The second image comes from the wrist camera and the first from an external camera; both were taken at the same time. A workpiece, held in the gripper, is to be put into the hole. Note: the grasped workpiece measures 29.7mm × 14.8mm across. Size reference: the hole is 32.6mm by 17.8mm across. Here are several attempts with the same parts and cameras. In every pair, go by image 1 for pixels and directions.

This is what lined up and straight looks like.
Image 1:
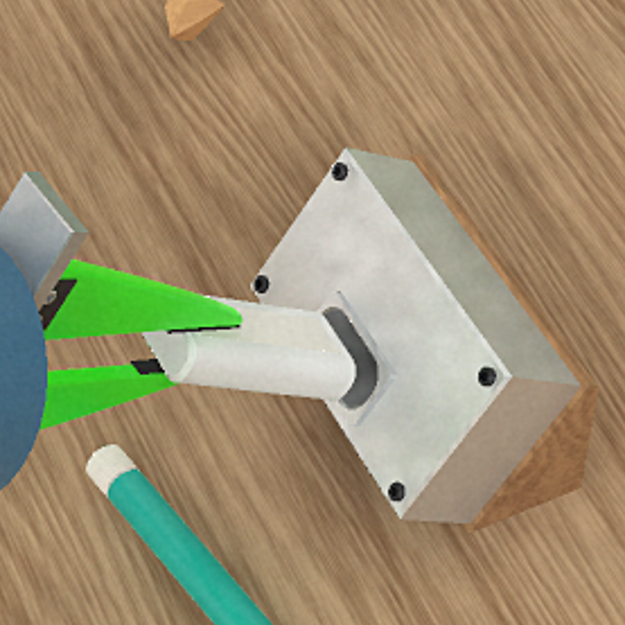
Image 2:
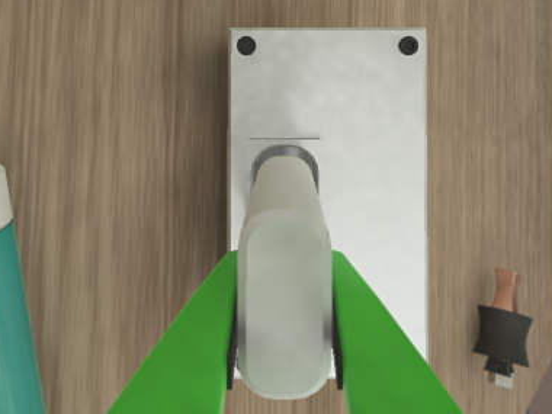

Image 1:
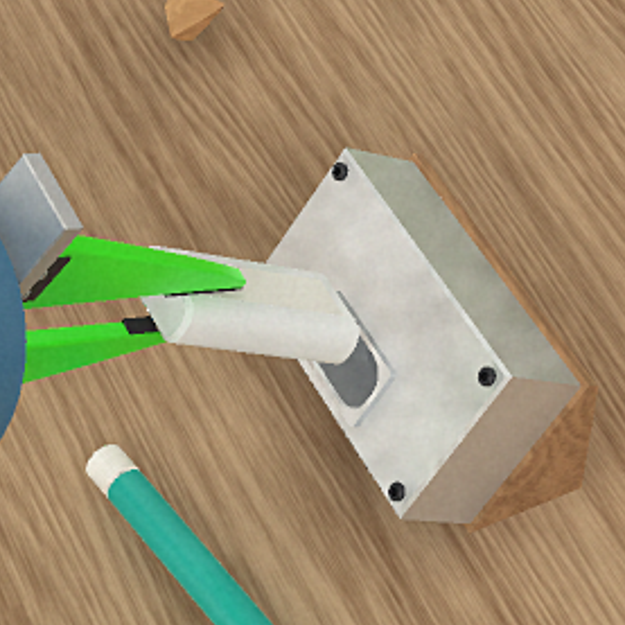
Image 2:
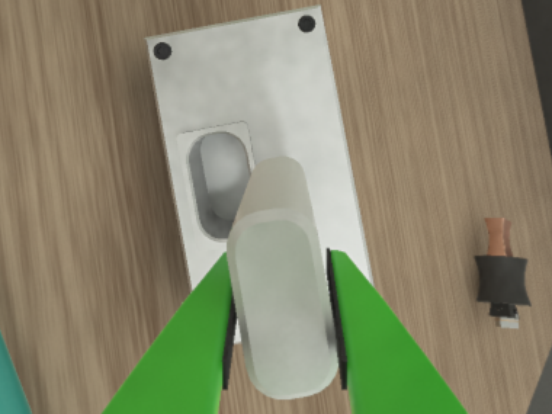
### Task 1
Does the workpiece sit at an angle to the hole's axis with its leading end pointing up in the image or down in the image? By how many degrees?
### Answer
0°
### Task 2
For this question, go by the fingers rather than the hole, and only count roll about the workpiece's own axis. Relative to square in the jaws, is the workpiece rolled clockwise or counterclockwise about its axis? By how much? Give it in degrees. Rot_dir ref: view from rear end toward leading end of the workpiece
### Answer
counterclockwise, 10°
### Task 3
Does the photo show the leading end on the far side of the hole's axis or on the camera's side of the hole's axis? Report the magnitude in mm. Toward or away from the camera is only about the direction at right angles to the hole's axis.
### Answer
camera's side, 16 mm
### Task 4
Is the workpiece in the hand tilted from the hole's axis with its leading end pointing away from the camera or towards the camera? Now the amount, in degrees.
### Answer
0°
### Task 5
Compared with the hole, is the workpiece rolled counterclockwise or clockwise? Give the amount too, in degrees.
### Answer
clockwise, 1°
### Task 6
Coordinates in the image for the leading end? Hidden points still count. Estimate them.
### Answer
(330,318)
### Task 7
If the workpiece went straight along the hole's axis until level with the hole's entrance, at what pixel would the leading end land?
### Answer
(384,326)
